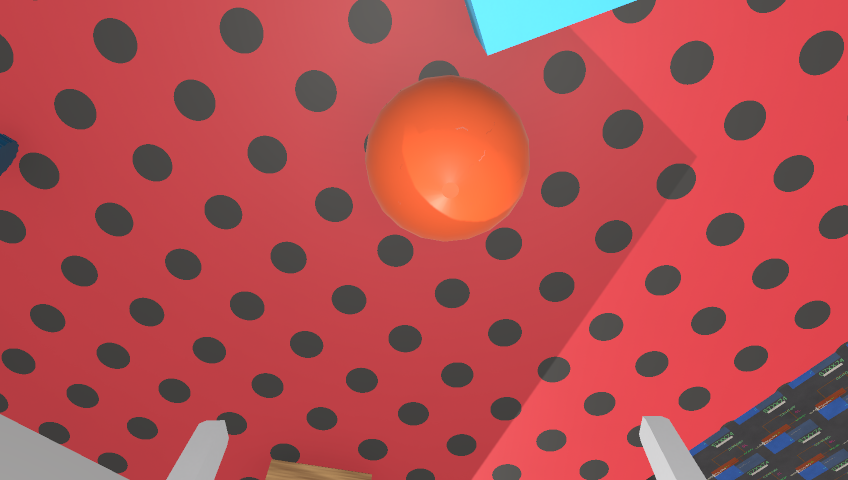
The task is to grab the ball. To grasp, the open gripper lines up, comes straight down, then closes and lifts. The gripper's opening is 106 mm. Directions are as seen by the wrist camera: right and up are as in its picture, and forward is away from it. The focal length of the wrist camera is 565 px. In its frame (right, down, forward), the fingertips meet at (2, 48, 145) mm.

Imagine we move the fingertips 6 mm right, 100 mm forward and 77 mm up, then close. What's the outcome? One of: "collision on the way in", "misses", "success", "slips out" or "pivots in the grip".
success
